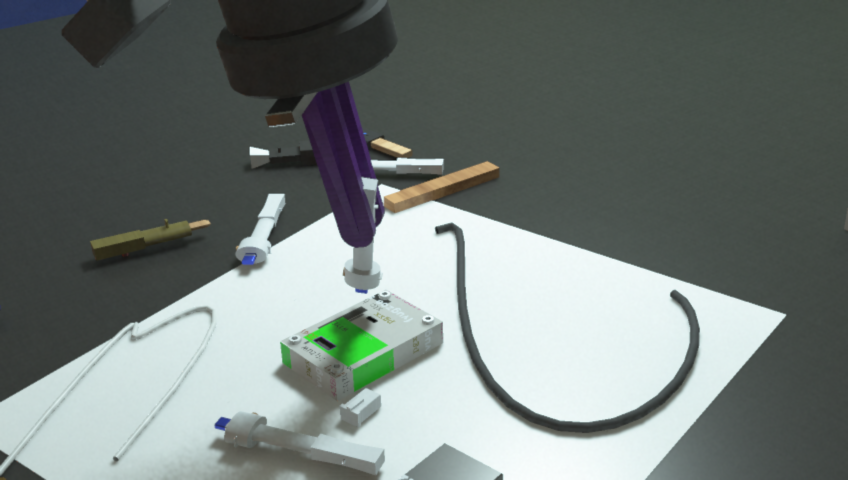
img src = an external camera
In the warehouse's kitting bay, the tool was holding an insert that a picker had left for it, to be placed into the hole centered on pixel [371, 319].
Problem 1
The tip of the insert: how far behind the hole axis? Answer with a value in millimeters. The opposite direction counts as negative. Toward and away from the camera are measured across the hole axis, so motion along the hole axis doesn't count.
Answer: 16

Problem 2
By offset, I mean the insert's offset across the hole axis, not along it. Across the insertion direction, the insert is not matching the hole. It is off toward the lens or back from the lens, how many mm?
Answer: Back from the lens, 16 mm.

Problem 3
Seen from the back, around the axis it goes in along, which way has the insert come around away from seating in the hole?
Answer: Counterclockwise

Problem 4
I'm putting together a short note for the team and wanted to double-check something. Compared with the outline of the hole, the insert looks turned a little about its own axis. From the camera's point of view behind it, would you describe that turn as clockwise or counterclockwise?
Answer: Counterclockwise

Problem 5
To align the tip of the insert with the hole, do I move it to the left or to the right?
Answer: Right

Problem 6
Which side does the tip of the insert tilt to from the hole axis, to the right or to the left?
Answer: Left

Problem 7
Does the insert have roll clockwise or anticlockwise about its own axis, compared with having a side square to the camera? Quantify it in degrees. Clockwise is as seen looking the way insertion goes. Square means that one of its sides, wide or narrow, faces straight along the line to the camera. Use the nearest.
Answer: Unclear from this view: probably between 12 degrees clockwise and 21 degrees anticlockwise. A closer look or another angle would help.

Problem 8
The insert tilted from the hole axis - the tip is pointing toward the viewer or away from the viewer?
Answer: Away

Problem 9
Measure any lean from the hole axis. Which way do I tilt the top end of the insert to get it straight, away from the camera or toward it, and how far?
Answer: Away from the camera, 20 degrees

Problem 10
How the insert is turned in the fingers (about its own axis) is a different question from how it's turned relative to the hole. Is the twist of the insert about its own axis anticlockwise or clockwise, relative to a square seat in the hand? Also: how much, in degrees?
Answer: Unclear from this view: somewhere between 20 degrees clockwise and 13 degrees anticlockwise. I'd look again from closer, or from another side.
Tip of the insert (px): (361, 291)
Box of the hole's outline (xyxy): [365, 315, 377, 322]
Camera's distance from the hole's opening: 58.2 cm
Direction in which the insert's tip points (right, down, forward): [-0.07, 0.66, 0.75]
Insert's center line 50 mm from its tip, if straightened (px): (356, 208)
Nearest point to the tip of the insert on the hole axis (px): (371, 306)
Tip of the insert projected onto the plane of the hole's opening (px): (362, 304)
